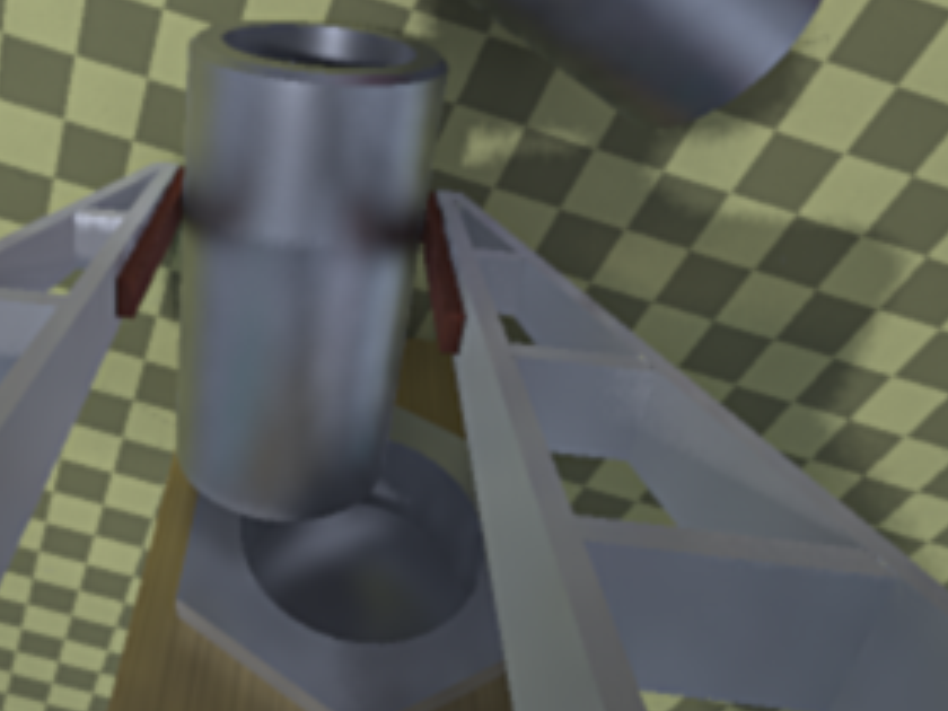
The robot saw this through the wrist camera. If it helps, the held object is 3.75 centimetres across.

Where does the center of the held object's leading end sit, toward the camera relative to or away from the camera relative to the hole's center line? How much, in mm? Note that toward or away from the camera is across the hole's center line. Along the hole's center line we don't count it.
Away, 12.4 mm

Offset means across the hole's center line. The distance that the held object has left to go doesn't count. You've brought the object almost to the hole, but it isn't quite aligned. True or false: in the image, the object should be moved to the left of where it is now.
False

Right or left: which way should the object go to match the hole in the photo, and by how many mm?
Right, 15.0 mm

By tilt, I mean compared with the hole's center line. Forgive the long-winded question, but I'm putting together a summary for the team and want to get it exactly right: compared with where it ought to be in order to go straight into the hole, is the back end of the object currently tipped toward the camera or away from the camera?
Away

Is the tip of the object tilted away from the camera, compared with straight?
No
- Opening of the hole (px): (361, 526)
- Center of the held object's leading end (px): (280, 443)
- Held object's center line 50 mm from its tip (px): (305, 184)
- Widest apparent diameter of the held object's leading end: 210 px
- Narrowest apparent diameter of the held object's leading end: 137 px
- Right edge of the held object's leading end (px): (385, 456)
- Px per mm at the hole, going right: 6.0
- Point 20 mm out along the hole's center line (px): (371, 443)
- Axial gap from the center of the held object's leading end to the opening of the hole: 4.1 mm
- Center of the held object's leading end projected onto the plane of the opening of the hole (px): (280, 459)
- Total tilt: 9°
